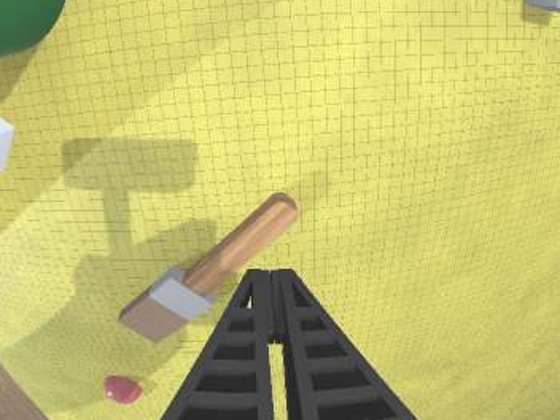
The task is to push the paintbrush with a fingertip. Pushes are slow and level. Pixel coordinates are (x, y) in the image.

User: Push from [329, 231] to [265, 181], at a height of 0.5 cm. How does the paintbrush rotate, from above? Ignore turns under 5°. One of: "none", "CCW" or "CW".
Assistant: CCW
